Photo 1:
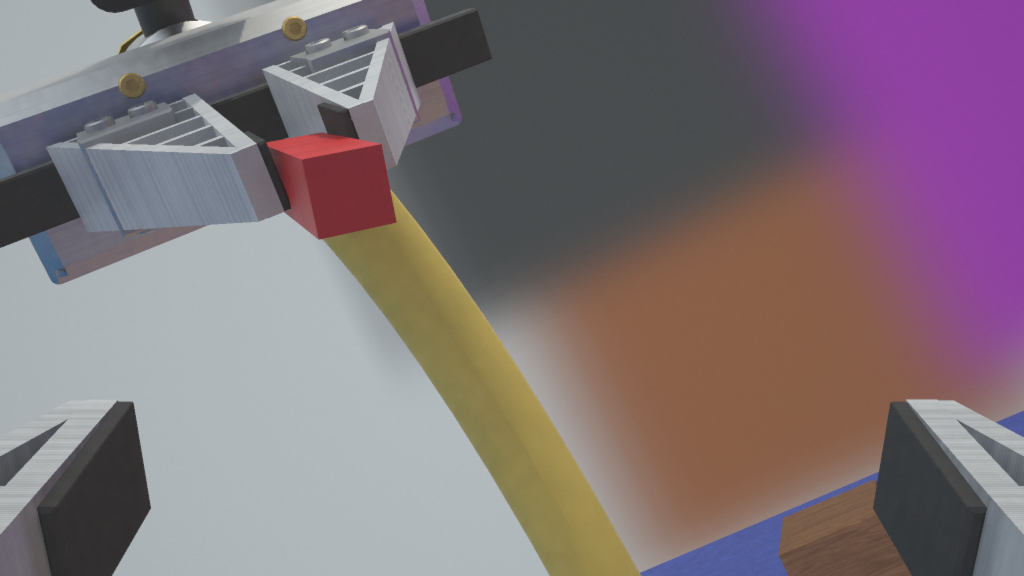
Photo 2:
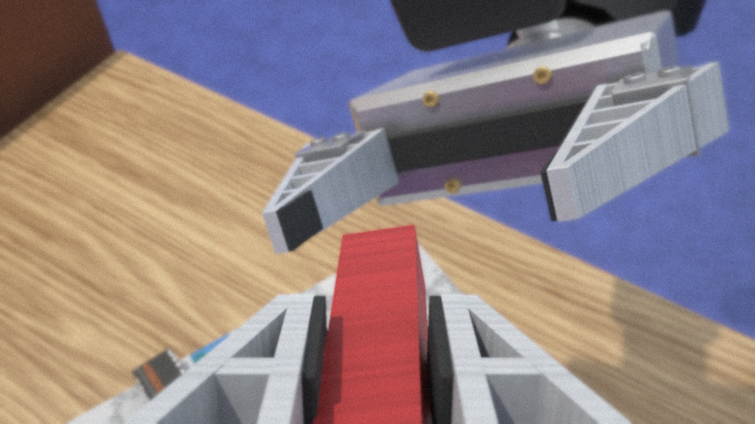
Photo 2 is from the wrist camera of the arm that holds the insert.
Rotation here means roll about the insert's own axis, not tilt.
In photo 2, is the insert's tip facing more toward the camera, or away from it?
away
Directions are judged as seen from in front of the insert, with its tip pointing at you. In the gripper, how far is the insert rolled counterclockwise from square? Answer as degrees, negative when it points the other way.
-10
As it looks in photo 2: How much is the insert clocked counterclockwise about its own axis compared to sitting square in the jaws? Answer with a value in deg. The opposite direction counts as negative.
+10
